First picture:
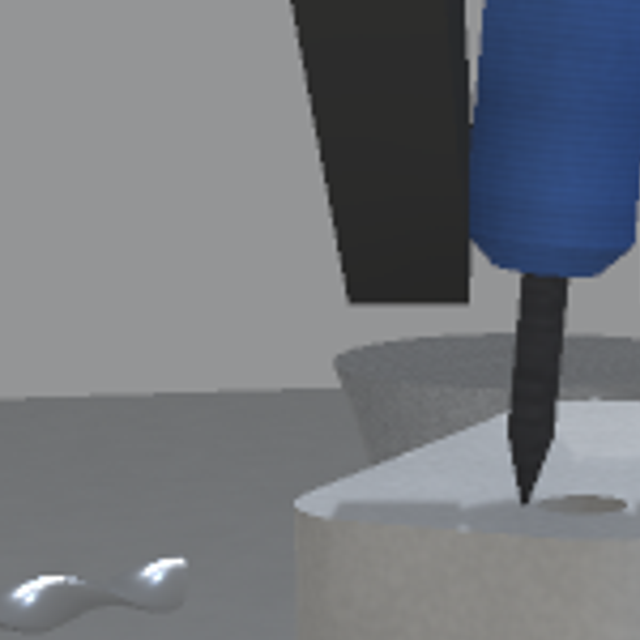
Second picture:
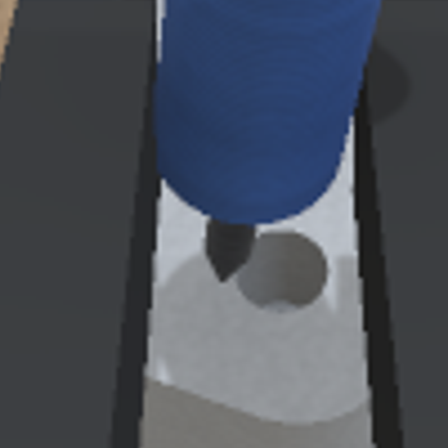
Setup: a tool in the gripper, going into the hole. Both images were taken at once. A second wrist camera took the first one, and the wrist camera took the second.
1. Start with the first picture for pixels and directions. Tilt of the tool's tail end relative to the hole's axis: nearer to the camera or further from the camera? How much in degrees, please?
0°
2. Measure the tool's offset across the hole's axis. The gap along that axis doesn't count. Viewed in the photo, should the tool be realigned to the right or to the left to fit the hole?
Right
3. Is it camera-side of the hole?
Yes.
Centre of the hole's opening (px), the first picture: (581, 504)
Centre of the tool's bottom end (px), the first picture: (524, 504)
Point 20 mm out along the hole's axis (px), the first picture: (582, 192)
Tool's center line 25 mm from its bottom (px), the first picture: (560, 112)
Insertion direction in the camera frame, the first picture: [0.00, 0.99, 0.13]
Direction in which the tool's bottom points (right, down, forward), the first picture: [-0.09, 0.99, 0.12]
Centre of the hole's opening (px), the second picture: (281, 270)
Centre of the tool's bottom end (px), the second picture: (222, 280)
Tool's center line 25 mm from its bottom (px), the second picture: (260, 65)
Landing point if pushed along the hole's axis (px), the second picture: (222, 281)
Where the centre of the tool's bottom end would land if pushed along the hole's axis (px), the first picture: (524, 506)
